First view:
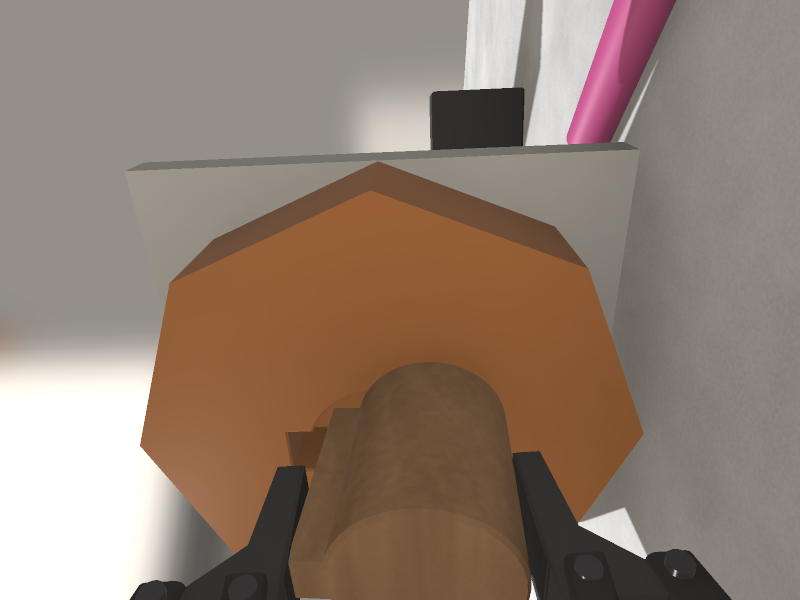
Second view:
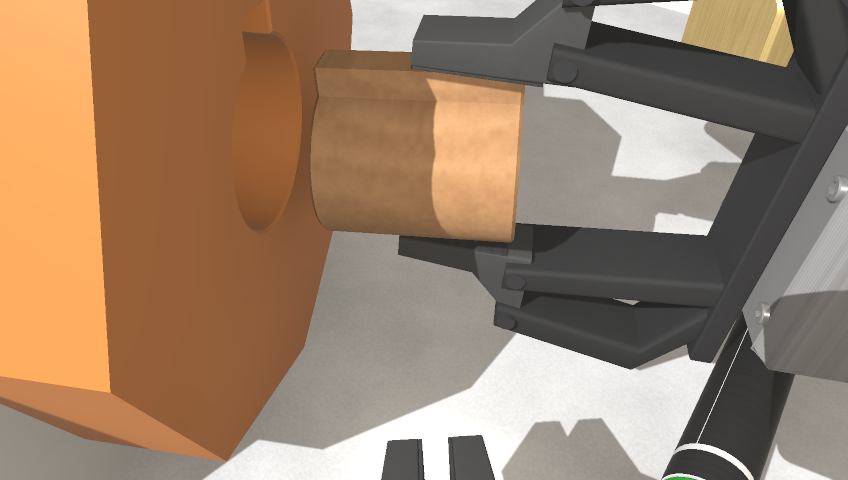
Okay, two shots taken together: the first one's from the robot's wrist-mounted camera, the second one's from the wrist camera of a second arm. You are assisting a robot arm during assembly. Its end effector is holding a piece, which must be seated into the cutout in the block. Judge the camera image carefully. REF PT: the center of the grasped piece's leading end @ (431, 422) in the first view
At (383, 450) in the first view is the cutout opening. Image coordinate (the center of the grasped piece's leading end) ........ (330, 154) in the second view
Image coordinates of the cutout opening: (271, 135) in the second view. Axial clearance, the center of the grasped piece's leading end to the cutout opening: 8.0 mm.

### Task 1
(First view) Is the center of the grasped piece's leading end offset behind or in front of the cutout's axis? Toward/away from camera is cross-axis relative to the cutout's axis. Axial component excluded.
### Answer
In front
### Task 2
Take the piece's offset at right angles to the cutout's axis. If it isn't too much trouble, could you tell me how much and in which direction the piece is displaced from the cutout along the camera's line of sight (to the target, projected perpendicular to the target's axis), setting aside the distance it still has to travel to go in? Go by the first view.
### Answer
16.7 mm toward the camera
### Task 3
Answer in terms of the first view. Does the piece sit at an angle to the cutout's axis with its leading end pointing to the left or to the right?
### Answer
Right
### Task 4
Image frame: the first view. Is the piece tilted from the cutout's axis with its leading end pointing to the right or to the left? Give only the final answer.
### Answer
Right
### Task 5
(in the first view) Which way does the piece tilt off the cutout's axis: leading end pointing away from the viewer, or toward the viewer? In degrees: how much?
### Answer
0°
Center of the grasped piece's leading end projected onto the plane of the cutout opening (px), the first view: (430, 402)
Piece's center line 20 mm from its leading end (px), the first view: (429, 480)
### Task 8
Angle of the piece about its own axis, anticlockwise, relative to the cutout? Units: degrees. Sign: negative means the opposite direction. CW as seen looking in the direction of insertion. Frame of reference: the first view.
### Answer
0
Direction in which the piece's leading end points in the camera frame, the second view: [-0.99, -0.07, 0.13]
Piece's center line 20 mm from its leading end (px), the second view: (411, 158)
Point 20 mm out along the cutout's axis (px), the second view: (363, 145)
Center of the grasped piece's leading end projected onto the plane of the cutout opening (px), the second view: (299, 150)
